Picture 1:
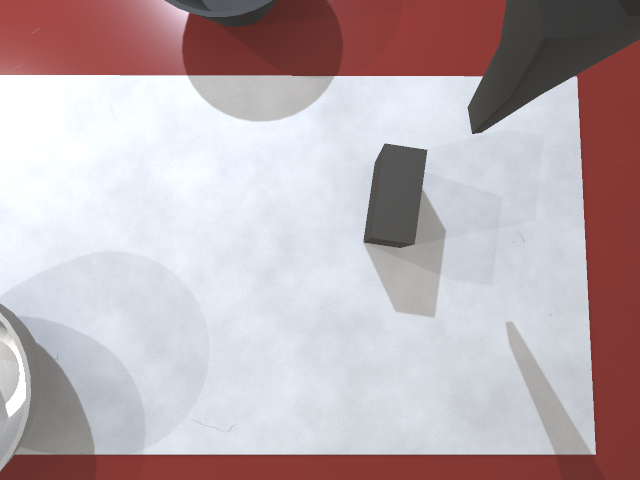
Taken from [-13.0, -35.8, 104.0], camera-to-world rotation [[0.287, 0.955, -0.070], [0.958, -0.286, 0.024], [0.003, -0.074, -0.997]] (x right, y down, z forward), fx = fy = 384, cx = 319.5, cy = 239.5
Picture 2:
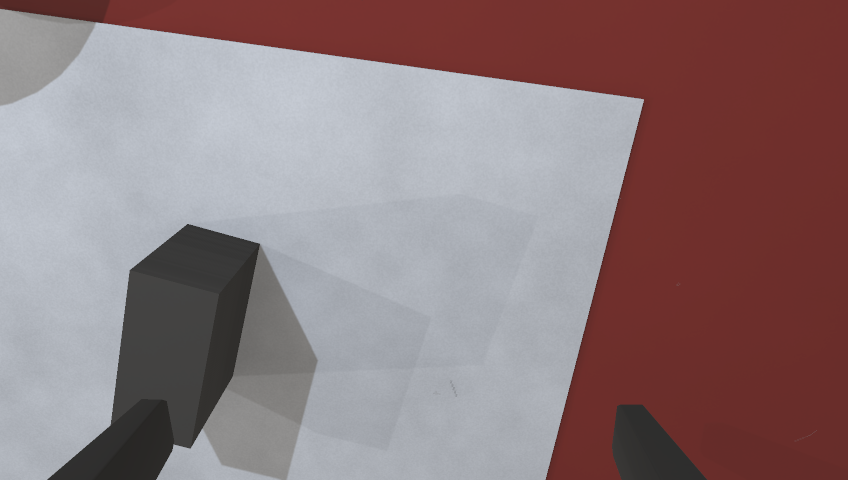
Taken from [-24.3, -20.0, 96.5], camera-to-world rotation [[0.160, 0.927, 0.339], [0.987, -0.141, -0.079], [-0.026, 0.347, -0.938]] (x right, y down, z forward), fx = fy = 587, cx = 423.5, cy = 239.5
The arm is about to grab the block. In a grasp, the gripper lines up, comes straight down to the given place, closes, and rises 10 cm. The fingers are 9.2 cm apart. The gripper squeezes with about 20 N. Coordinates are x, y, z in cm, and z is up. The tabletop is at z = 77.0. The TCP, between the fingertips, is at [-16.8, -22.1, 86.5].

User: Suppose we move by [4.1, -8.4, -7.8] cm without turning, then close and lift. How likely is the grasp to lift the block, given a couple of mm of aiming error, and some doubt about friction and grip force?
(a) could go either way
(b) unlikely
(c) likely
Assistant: a

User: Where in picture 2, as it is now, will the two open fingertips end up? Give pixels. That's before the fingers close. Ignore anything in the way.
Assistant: [77, 403] and [325, 406]

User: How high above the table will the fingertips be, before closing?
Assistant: 1.7 cm

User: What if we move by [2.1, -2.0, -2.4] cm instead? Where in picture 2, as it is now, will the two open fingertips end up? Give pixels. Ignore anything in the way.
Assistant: [160, 437] and [514, 442]

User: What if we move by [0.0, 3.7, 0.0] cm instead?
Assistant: [343, 400] and [801, 405]
